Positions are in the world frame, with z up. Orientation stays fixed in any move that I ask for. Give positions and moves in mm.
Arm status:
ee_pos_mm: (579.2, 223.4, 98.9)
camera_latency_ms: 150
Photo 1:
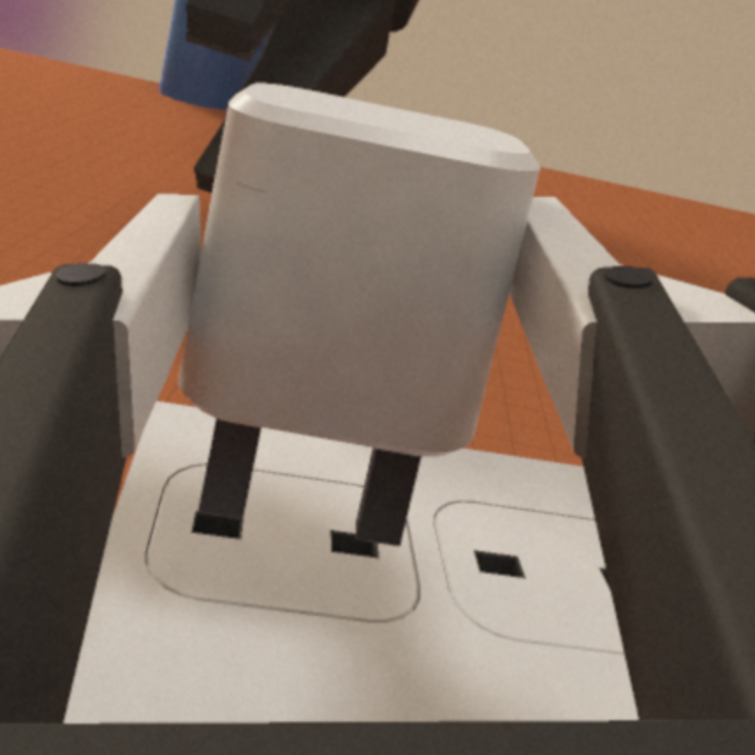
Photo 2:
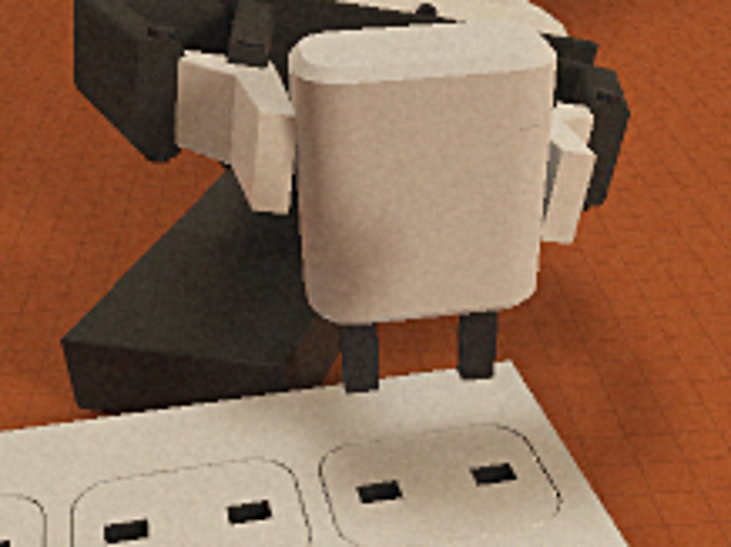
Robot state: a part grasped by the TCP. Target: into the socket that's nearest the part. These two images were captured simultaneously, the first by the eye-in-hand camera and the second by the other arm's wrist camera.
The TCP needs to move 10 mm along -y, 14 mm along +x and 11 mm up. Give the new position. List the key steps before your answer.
Now at (579.2, 223.4, 98.9)
Move by (14.0, -10.0, 11.0)
x: 579.2 + 14.0 = 593.2
y: 223.4 - 10.0 = 213.4
z: 98.9 + 11.0 = 109.9
Answer: (593.2, 213.4, 109.9)

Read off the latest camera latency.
150 ms
